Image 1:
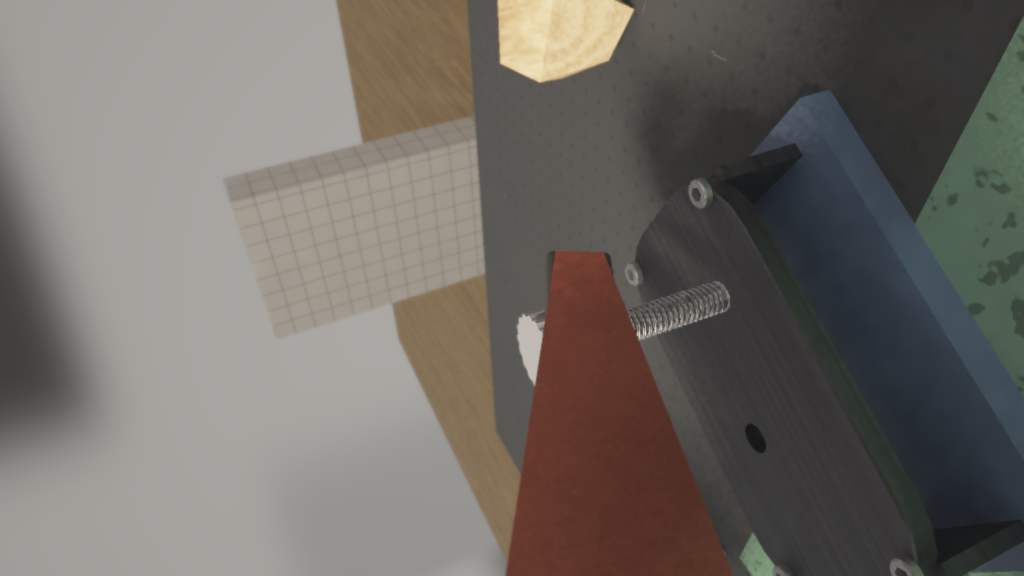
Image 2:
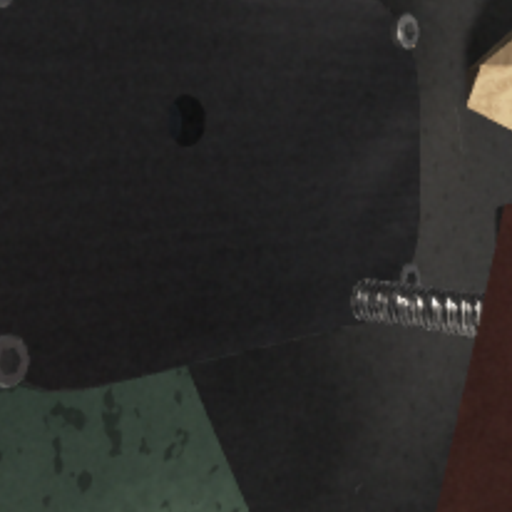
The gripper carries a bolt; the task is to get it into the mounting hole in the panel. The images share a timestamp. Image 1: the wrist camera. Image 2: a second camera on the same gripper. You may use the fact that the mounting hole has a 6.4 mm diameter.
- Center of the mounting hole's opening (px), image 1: (755, 438)
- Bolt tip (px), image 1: (720, 296)
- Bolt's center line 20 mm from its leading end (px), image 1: (624, 327)
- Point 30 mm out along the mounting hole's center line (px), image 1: (628, 494)
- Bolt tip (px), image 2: (362, 299)
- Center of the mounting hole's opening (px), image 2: (186, 120)
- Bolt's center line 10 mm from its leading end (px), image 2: (423, 307)
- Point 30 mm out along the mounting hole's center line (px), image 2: (385, 112)
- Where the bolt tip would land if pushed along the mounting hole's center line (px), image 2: (321, 295)
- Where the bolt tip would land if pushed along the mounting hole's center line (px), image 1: (753, 284)
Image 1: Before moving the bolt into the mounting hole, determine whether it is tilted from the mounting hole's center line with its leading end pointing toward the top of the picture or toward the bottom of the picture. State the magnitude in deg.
1° down
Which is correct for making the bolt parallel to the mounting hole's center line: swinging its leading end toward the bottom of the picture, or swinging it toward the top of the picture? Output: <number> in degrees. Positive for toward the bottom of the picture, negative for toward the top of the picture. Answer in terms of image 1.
-1
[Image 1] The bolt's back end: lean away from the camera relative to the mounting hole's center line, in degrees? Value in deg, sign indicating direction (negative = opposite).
-2
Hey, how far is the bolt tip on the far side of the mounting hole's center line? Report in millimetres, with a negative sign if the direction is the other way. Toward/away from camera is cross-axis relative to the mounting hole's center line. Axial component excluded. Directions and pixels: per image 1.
-22.4
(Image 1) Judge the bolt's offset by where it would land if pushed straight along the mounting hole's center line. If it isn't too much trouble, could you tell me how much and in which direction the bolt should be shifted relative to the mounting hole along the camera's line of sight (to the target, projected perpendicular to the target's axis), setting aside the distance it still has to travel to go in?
22.4 mm away from the camera
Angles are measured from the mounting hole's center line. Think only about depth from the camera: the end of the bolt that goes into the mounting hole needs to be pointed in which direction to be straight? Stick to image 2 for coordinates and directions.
Away from the camera
